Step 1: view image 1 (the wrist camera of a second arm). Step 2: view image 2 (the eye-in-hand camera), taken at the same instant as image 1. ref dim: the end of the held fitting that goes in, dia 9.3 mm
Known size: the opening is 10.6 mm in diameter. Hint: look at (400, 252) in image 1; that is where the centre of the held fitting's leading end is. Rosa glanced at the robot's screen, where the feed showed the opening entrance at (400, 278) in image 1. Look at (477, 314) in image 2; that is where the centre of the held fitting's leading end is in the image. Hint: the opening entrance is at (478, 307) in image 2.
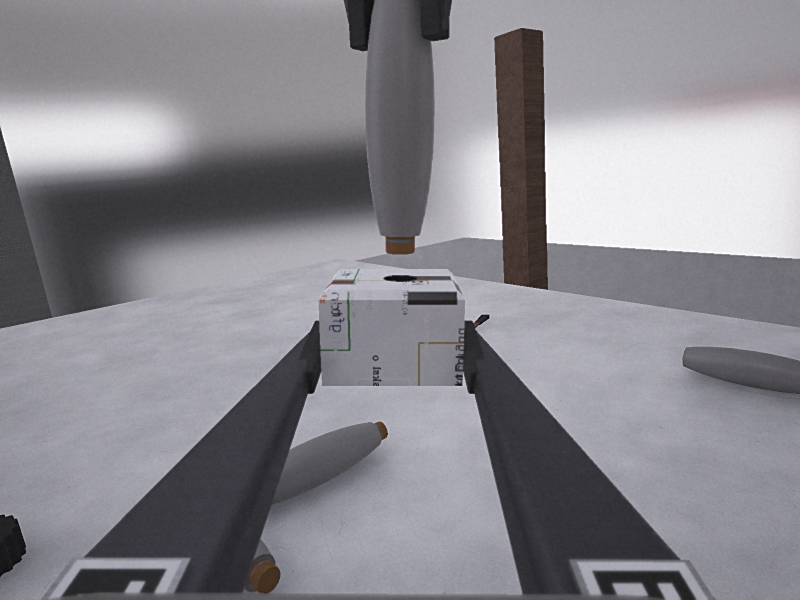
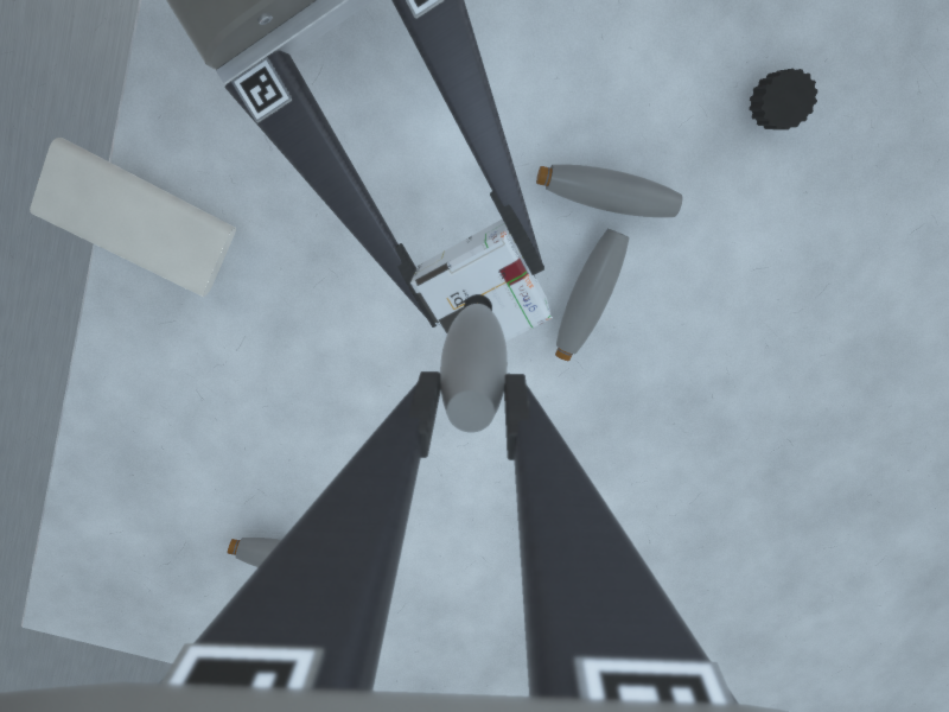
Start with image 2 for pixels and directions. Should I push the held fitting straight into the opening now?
Yes. It's lined up and straight, so push it straight in.
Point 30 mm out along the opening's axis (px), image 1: (400, 182)
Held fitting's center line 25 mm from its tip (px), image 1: (400, 171)
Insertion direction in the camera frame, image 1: [0.00, 0.97, 0.25]
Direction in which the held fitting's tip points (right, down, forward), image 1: [0.00, 0.97, 0.25]
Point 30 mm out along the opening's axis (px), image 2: (476, 336)
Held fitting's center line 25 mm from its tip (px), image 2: (475, 339)
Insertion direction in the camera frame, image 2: [0.03, -0.40, 0.92]
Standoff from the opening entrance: 8.4 mm
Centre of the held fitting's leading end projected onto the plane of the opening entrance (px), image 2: (478, 307)
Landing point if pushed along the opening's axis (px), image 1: (400, 278)
